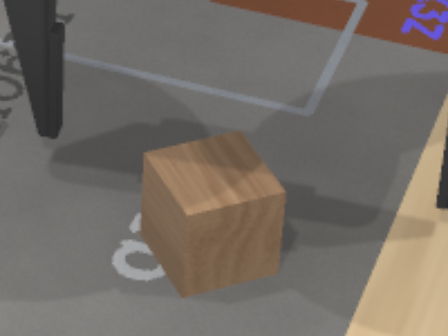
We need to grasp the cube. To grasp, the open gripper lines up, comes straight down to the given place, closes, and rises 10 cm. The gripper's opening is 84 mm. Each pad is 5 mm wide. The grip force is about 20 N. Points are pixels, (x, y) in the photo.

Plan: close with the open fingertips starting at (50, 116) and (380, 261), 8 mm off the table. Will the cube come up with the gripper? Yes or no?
No
